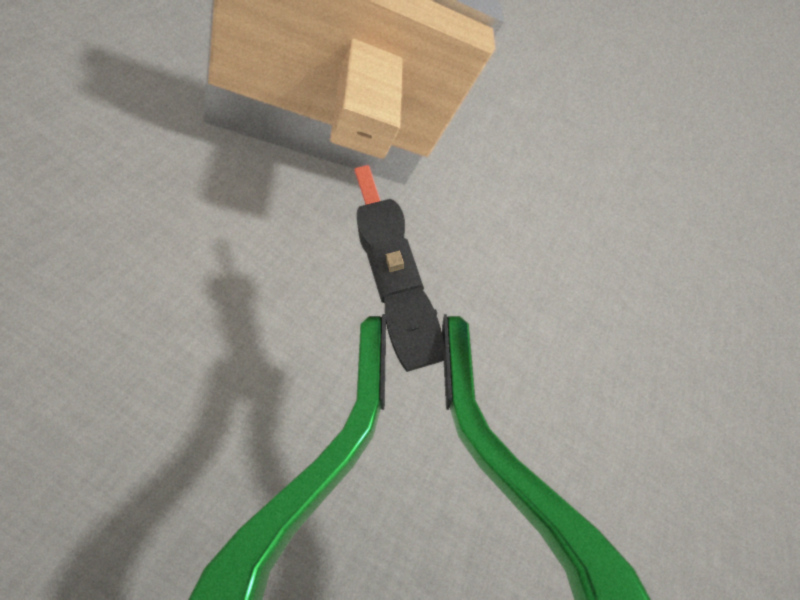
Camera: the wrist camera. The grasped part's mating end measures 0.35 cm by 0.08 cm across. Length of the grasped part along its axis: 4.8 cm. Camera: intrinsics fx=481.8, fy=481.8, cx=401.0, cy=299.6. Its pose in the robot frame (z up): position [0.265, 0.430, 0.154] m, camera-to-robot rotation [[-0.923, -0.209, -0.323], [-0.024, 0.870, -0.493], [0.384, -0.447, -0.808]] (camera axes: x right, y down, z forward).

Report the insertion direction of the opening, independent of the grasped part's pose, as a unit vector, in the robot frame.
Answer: [0.00, -1.00, 0.00]
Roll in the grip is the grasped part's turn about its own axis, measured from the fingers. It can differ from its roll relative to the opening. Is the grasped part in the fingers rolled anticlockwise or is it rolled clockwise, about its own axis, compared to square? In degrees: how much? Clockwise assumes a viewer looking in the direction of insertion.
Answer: clockwise, 1 deg
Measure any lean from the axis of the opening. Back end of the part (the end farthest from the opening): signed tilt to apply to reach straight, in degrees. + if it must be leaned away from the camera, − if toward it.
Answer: -7°
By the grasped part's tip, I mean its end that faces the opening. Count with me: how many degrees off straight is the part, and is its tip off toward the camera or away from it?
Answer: 7 degrees, toward the camera.
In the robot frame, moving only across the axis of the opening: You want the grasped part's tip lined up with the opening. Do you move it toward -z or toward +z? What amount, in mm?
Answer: -z, 1.4 mm
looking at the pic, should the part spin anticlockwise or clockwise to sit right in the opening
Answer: clockwise
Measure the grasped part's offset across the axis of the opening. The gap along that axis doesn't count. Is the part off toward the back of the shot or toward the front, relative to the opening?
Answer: Toward the front
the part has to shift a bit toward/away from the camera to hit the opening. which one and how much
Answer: away, 1.4 mm
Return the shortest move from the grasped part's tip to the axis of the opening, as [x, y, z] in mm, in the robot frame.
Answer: [-0.4, 0.0, -1.4]
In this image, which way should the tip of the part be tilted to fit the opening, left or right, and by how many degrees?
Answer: Right, 19 degrees
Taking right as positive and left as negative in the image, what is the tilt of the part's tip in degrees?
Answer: -19°
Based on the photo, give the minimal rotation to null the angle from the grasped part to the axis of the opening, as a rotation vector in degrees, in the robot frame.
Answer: [2, 0, -21]
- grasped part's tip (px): (361, 167)
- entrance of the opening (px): (364, 135)
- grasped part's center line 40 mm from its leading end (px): (412, 326)
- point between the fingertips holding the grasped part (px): (414, 321)
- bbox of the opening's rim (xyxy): [356, 131, 372, 138]
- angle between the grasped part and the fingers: 21 deg
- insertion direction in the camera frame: [0.02, -0.87, 0.49]
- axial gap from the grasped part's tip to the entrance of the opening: 12.4 mm
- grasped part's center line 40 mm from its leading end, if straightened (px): (347, 322)
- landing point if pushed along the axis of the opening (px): (364, 130)
